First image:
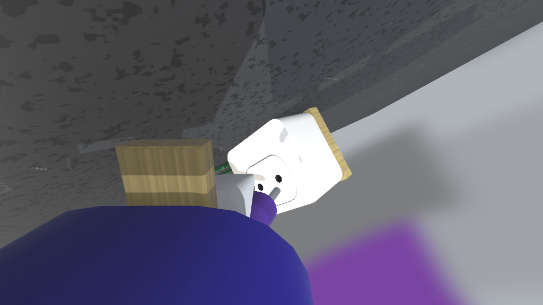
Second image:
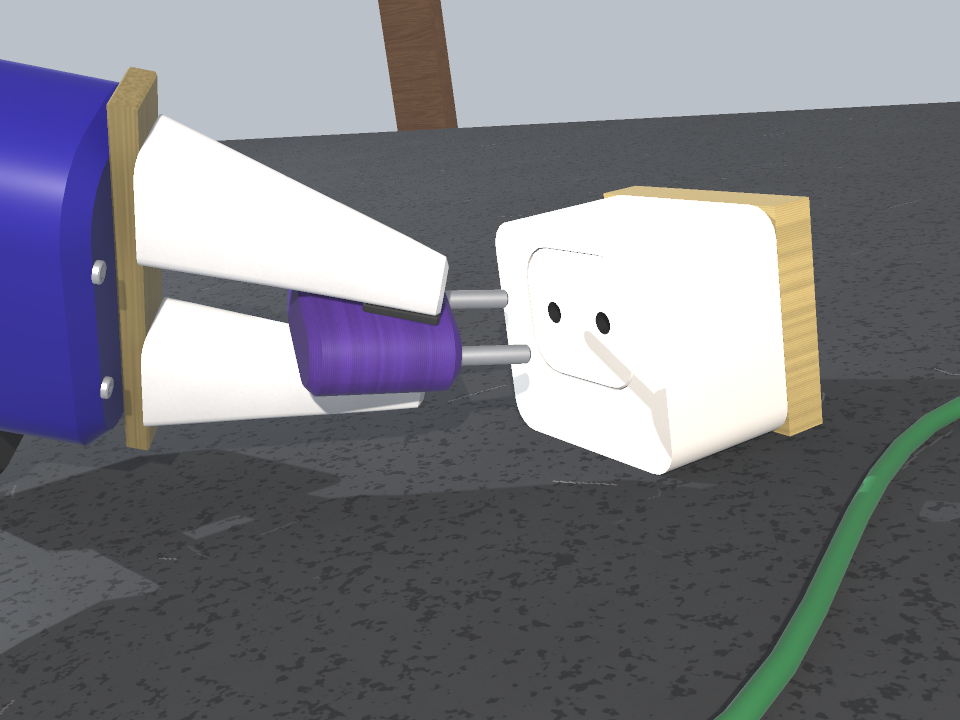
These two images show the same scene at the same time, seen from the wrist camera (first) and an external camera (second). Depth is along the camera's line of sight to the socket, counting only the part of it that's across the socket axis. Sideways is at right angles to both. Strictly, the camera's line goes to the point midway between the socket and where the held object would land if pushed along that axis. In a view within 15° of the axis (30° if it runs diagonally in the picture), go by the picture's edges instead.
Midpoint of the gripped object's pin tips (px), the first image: (262, 187)
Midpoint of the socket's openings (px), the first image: (269, 183)
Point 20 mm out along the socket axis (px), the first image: (247, 194)
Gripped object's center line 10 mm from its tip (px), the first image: (255, 195)
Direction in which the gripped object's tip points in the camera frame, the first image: [0.37, -0.30, 0.88]
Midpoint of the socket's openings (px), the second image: (577, 317)
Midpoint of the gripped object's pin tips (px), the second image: (516, 325)
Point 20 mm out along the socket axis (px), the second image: (507, 338)
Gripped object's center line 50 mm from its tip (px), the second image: (305, 330)
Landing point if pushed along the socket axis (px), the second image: (561, 312)
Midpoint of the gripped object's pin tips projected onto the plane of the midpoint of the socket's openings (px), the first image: (275, 180)

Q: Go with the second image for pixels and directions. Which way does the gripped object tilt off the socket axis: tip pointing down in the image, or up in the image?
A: Down

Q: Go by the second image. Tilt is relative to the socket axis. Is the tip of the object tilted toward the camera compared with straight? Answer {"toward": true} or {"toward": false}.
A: {"toward": true}

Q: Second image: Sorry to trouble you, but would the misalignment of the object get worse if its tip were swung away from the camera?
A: No

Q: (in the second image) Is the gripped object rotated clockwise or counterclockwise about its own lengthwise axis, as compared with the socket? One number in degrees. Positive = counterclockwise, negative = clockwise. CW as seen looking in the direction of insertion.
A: -33

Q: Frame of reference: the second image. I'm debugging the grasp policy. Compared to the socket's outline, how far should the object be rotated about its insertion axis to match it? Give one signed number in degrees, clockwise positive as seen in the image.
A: -33°

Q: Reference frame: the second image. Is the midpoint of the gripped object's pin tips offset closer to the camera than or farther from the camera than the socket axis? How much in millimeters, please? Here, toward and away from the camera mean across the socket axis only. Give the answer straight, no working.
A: Farther, 6 mm

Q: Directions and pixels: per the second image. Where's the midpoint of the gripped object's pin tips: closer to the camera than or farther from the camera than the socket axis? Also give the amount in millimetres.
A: Farther, 6 mm

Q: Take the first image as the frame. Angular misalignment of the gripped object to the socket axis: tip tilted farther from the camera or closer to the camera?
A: Farther

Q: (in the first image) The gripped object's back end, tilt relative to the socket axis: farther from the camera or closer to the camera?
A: Closer
